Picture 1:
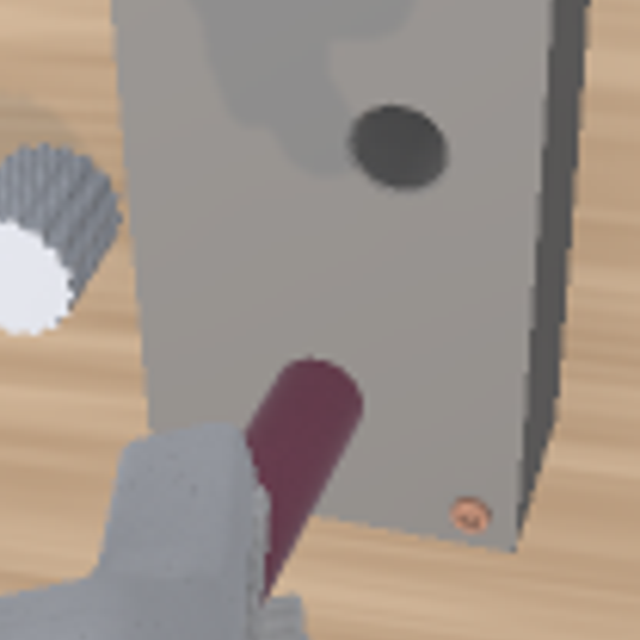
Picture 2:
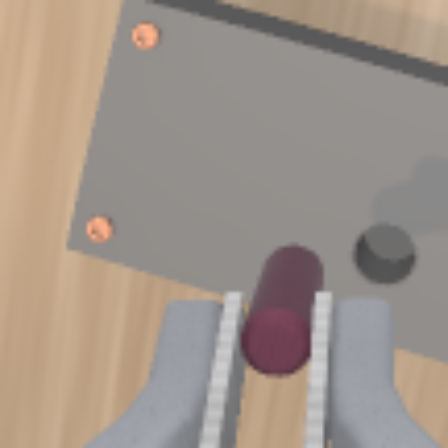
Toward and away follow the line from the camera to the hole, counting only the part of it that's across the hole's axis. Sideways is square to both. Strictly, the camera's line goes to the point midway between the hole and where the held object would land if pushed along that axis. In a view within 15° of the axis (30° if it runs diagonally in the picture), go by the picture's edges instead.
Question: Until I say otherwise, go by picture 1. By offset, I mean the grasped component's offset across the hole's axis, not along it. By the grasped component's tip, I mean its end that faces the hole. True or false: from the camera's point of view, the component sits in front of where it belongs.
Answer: False

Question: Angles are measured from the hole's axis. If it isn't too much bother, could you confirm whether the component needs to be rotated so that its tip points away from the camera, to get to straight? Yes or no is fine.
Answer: No

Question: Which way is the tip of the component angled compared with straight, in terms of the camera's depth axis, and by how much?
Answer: Away from the camera, 4°

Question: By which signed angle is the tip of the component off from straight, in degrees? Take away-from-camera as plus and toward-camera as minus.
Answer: +4°
